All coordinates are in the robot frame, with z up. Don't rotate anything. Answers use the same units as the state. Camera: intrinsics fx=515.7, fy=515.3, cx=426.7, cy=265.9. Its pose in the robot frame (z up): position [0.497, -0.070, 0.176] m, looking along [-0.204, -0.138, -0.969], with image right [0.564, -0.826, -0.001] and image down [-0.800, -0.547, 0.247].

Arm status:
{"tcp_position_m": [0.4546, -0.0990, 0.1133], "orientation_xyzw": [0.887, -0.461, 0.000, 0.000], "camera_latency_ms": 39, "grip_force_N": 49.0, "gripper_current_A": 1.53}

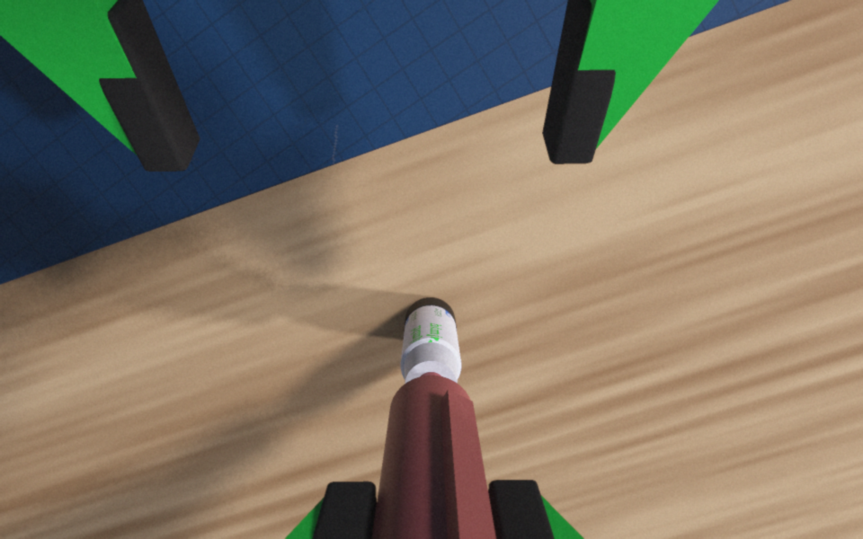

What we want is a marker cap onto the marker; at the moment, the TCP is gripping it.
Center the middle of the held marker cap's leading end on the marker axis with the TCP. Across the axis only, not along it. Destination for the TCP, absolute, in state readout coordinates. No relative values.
[0.4546, -0.0990, 0.1133]
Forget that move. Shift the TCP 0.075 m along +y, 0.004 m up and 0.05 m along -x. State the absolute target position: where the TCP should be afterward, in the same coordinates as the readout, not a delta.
[0.4046, -0.0240, 0.1173]
